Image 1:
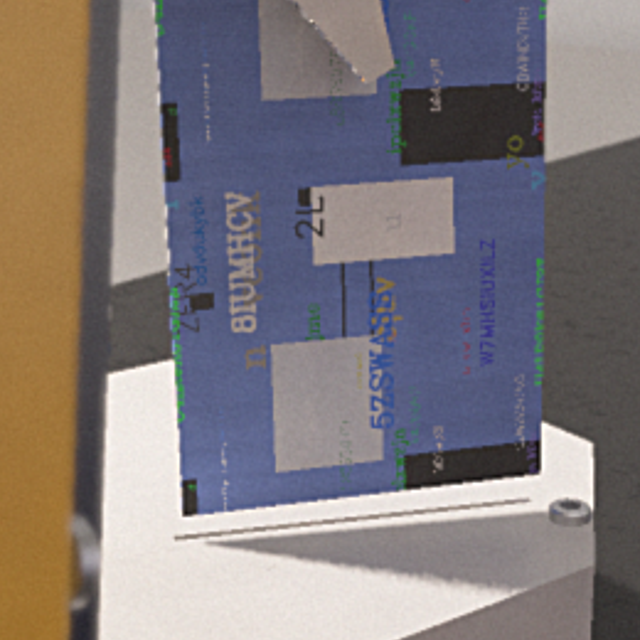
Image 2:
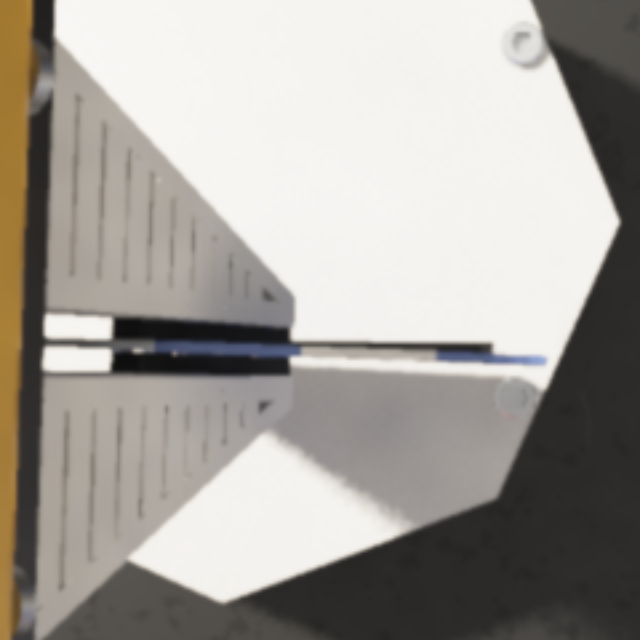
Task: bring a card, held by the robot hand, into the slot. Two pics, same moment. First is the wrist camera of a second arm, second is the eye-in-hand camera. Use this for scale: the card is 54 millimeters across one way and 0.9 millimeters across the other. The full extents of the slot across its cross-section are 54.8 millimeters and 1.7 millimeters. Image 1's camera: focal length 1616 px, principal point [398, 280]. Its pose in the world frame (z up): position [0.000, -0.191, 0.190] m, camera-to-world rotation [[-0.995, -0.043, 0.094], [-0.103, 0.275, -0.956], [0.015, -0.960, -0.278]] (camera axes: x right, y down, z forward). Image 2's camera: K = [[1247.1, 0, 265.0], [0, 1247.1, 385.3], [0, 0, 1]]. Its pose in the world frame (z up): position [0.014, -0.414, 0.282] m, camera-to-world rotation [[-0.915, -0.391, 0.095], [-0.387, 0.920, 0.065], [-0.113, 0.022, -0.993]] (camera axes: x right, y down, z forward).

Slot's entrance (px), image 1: [358, 518]
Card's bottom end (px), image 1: [365, 495]
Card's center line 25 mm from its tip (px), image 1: [362, 333]
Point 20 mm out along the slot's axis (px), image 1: [359, 391]
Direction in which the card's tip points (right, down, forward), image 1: [0.01, 0.96, 0.28]
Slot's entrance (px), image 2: [315, 345]
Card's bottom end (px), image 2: [318, 355]
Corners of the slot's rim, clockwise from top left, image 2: [146, 338], [490, 341], [490, 353], [146, 348]
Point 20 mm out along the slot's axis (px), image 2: [305, 344]
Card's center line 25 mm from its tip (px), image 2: [299, 354]
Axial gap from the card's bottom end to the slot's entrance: 4.3 mm
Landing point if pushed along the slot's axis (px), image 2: [320, 355]
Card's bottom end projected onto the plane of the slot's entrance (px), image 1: [365, 522]
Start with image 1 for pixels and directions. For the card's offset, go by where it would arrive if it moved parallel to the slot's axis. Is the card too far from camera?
No
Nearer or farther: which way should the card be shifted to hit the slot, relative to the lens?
Farther
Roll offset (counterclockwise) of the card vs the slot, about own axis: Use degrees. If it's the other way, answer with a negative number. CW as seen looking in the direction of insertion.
-1.5
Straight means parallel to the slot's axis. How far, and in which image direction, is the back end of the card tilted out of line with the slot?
1.6° to the left
